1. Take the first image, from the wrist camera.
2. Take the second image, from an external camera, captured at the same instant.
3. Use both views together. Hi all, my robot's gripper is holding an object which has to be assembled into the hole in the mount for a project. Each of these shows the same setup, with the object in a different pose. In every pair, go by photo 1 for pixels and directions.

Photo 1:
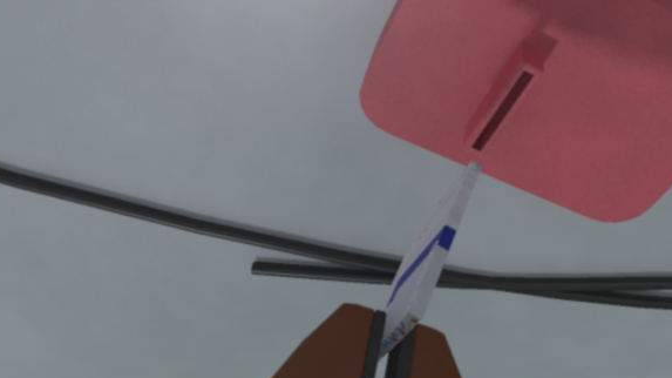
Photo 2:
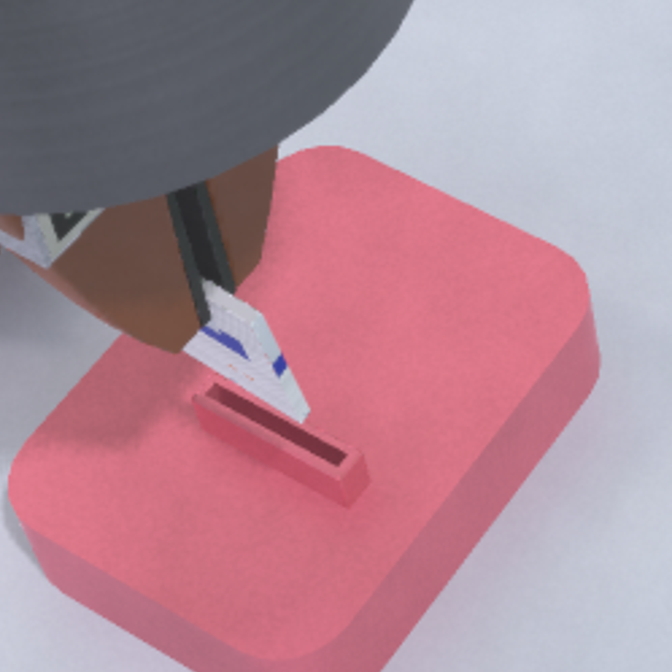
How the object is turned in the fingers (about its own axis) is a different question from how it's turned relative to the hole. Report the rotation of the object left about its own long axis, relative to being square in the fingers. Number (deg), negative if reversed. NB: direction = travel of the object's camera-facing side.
-1

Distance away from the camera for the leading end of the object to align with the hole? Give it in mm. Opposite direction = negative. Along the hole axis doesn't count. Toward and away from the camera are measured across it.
-1.7

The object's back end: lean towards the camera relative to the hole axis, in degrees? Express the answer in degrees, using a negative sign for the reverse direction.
-2

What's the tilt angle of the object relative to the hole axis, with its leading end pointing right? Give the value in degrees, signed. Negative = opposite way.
11
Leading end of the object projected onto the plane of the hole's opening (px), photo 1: [461, 114]

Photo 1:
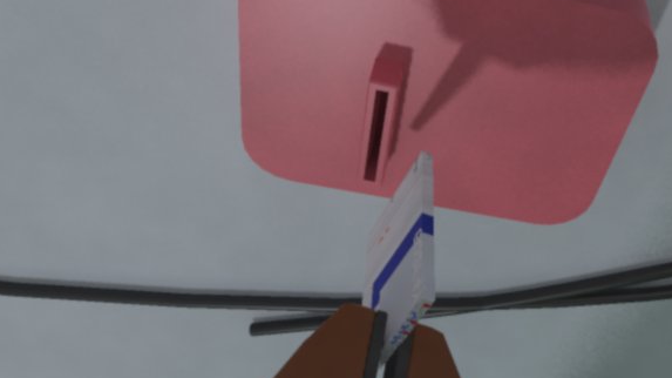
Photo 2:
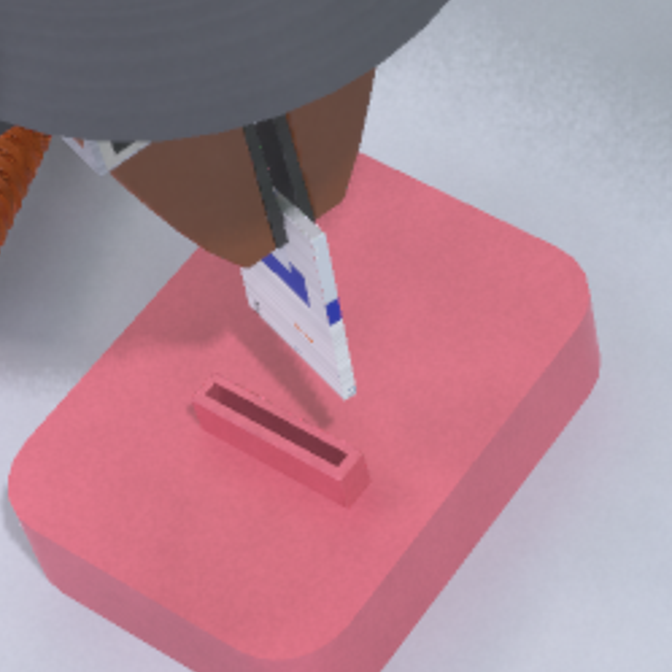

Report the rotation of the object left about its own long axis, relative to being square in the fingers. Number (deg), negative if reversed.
-2

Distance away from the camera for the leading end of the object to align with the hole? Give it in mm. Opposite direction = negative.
-2.0

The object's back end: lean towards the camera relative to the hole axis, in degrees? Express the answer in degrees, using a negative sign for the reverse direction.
3

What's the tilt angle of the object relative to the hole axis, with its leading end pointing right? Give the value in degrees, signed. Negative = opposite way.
-6
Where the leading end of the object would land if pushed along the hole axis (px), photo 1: [407, 153]

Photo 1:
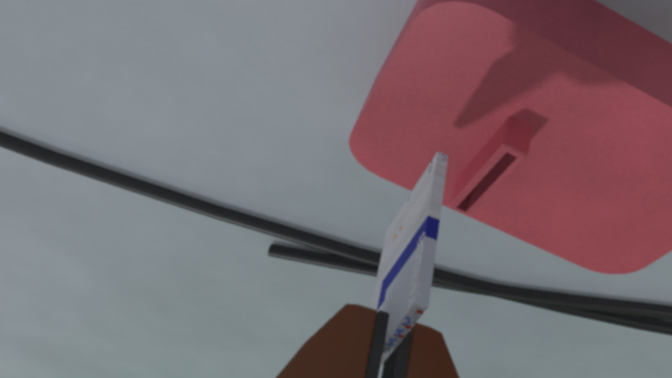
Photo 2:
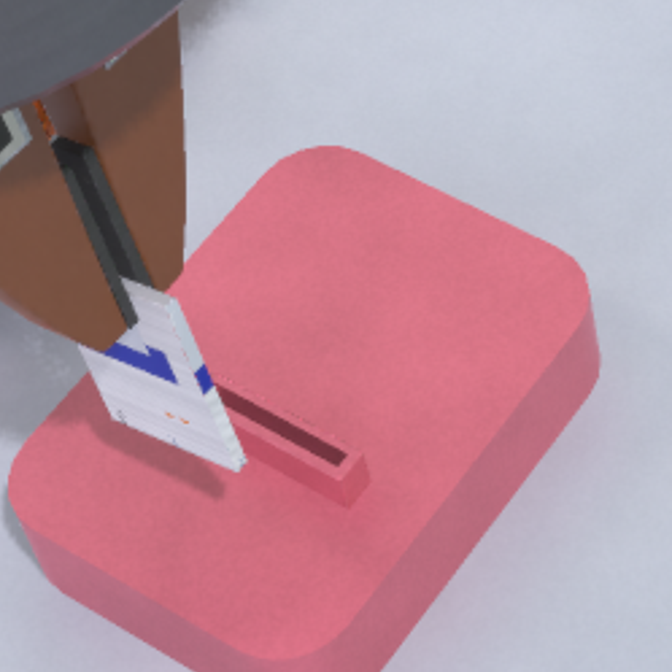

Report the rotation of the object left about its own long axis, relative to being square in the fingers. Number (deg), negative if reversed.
0

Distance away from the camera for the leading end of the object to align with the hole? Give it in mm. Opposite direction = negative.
6.9

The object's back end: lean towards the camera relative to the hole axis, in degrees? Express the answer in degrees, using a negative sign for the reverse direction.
10

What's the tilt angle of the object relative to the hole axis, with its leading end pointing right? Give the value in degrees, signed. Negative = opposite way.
-7
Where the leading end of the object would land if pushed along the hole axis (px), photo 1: [431, 147]

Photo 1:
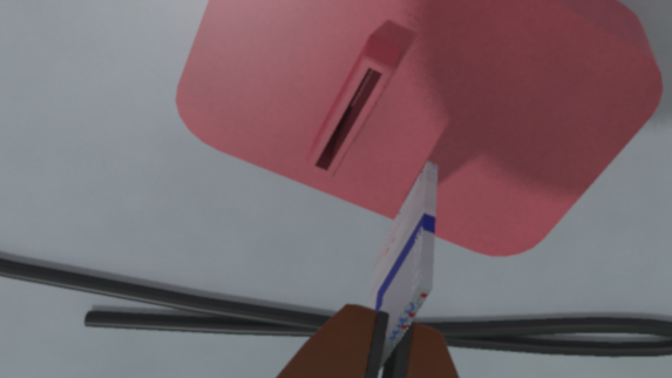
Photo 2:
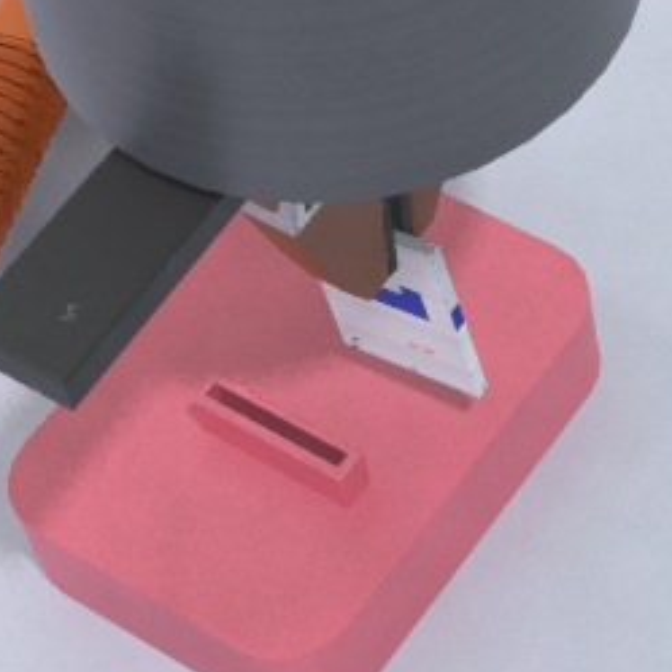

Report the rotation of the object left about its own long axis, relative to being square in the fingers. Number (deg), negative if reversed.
0

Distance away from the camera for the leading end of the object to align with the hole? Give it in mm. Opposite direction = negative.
-16.5

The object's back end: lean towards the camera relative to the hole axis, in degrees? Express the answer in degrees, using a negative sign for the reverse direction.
6

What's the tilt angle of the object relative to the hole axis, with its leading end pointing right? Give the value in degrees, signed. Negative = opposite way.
-1
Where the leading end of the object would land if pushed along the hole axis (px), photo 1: [406, 204]

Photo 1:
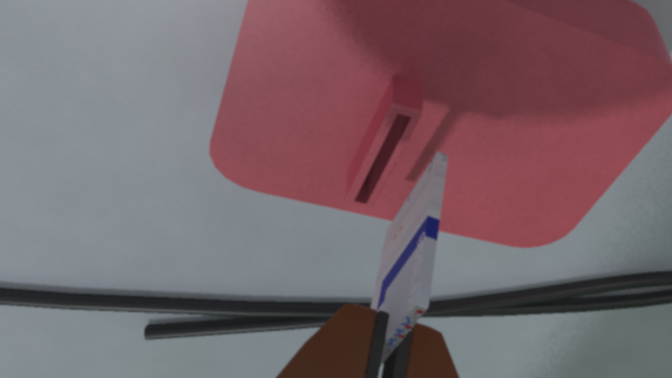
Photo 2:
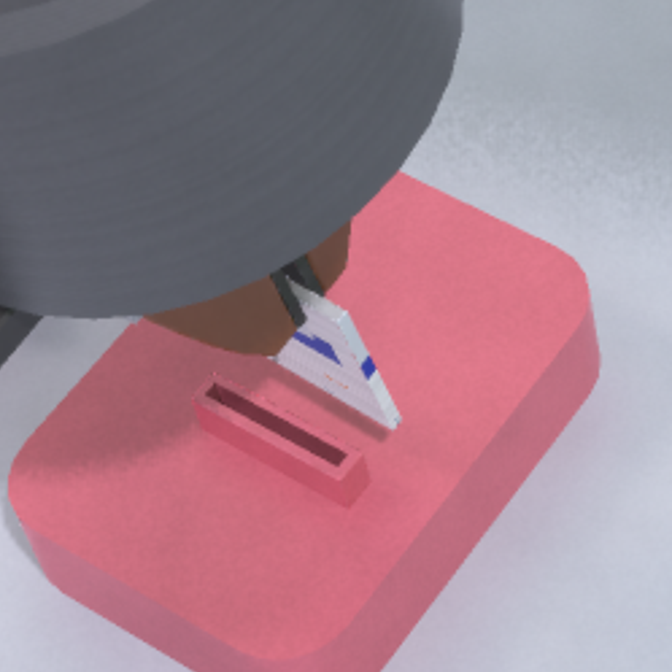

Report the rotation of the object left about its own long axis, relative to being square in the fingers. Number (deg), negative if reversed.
0

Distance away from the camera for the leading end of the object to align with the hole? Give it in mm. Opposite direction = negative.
-6.9

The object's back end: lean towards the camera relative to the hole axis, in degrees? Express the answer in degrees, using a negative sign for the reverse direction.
3

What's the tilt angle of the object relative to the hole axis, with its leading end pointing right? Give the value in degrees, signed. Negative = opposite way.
7
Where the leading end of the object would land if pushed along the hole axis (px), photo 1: [416, 187]

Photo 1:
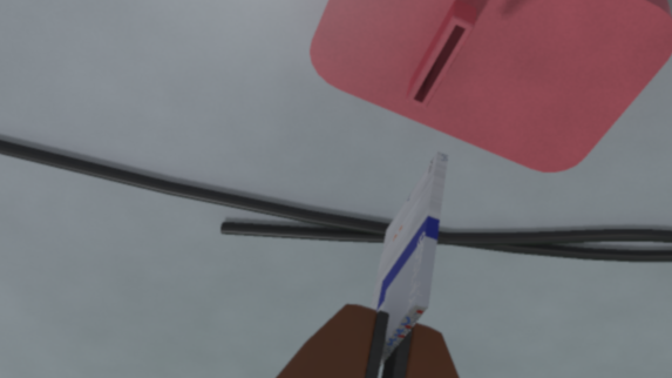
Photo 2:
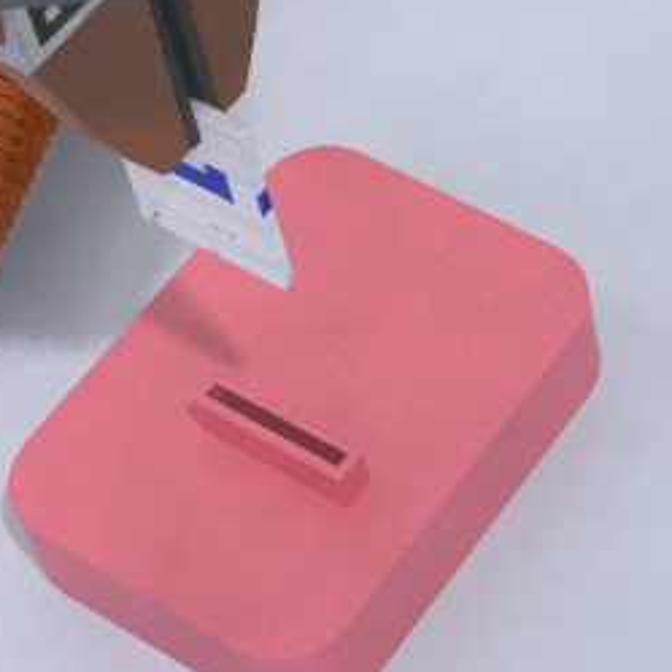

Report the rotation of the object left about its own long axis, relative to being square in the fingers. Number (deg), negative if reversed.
0

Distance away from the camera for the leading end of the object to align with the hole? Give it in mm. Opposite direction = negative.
0.0

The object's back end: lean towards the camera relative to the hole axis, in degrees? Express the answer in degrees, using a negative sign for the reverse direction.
0

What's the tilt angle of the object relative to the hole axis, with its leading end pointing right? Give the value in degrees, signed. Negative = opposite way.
0
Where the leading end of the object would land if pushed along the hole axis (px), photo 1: [438, 65]
